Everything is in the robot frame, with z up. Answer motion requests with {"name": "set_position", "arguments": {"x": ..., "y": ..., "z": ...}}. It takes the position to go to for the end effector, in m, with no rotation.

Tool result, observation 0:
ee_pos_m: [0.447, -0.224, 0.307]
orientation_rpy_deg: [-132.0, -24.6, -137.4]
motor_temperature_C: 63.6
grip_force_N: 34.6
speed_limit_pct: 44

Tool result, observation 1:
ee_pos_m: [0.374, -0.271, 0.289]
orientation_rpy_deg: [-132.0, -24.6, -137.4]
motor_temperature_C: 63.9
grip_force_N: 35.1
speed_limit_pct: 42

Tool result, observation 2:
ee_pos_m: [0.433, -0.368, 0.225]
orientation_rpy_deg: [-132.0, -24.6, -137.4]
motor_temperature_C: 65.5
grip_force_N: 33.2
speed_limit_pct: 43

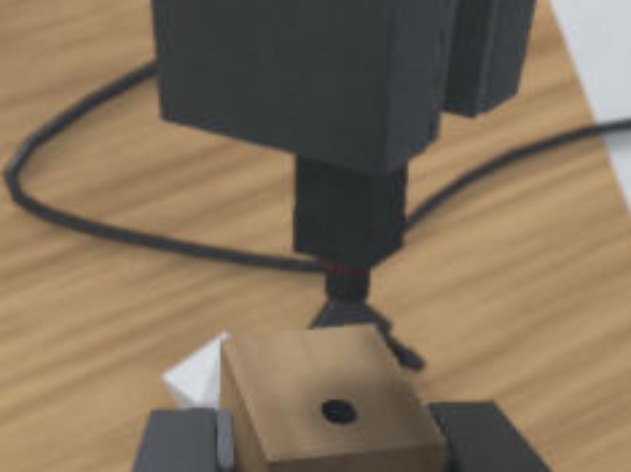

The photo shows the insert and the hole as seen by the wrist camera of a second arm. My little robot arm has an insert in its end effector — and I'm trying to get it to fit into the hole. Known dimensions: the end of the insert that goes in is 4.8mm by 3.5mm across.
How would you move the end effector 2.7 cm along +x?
{"name": "set_position", "arguments": {"x": 0.460, "y": -0.368, "z": 0.225}}

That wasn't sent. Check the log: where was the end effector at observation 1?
[0.374, -0.271, 0.289]
